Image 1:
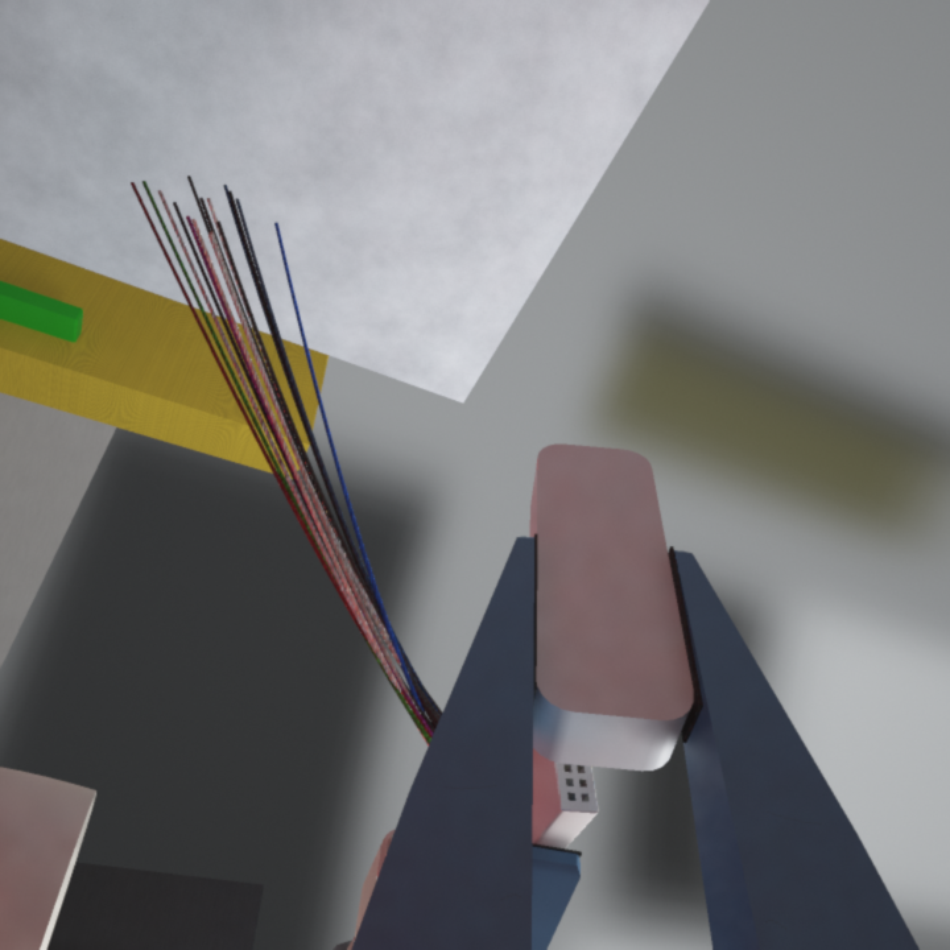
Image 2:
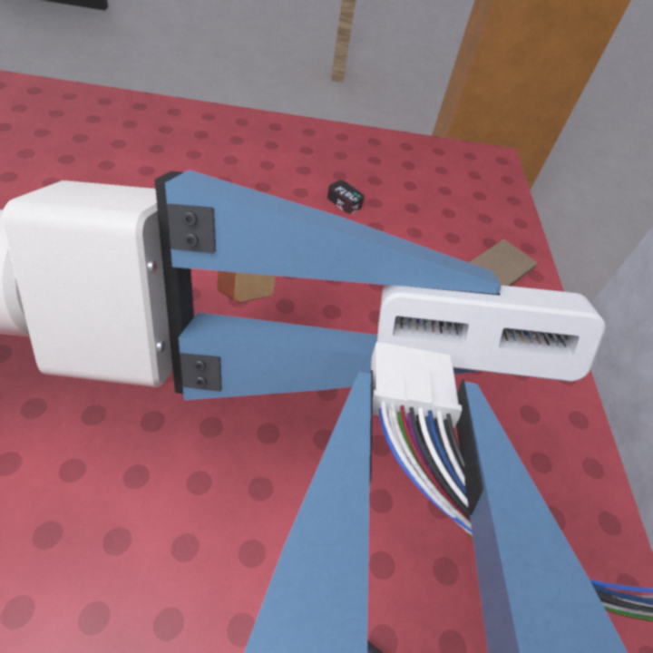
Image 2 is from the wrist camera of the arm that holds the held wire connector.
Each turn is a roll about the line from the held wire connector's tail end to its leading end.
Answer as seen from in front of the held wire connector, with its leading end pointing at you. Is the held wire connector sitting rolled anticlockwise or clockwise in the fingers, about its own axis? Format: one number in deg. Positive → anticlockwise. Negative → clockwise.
+6
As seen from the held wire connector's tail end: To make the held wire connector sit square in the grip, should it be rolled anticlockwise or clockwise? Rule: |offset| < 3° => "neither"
anticlockwise
